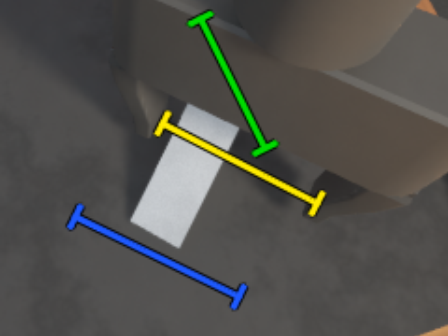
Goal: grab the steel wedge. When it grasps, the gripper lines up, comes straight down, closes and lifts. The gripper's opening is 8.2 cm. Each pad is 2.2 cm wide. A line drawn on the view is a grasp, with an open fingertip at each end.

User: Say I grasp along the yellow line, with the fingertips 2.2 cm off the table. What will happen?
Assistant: It's held firmly, and lifts cleanly.
